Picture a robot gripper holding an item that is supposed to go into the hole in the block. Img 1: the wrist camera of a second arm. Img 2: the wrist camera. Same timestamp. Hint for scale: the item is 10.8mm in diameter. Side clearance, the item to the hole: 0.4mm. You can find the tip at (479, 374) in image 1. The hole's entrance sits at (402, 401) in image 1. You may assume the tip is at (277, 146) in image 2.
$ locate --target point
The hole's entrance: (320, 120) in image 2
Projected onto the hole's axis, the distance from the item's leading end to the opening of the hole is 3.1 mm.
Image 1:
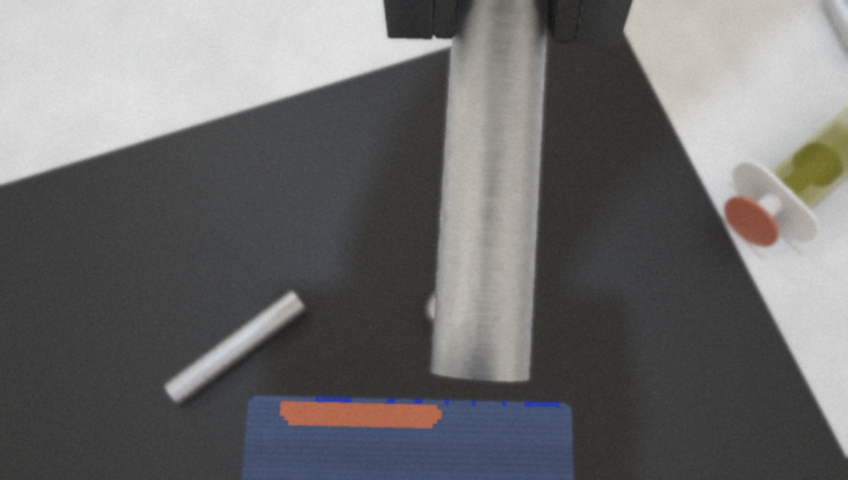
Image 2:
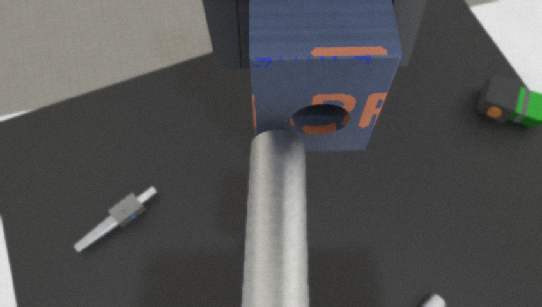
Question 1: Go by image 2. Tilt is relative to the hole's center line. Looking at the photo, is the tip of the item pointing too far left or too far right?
It's pointing too far right.
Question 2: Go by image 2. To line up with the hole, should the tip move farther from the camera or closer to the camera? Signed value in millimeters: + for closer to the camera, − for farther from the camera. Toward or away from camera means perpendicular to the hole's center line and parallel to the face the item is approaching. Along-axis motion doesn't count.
4.2
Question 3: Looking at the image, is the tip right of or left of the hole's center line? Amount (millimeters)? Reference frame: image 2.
left, 8.7 mm
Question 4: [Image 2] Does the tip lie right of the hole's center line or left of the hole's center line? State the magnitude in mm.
left, 8.7 mm
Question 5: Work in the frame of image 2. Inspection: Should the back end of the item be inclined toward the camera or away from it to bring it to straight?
The back end should be inclined 9° away from the camera.
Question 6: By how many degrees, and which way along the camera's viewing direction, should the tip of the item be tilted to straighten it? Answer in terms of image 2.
9° toward the camera
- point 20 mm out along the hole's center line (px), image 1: (407, 212)
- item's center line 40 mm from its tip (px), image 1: (499, 23)
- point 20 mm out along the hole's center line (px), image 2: (328, 218)
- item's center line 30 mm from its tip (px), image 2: (275, 295)
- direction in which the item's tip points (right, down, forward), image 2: [0.02, -0.81, 0.58]
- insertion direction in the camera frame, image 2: [-0.02, -0.89, 0.45]
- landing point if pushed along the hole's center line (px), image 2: (277, 133)
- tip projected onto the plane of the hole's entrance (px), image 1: (479, 403)
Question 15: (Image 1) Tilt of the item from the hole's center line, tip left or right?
left
